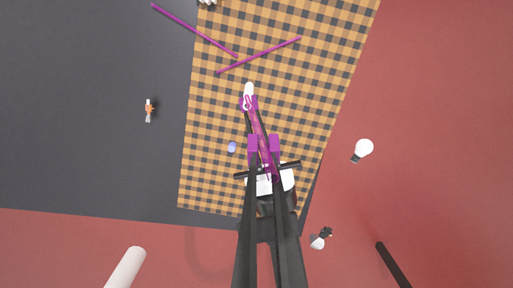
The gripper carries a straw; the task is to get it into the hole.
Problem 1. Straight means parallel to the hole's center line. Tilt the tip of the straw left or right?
Right

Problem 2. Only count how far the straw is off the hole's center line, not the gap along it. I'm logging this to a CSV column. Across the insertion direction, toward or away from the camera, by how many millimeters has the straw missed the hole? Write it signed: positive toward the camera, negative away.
10.9
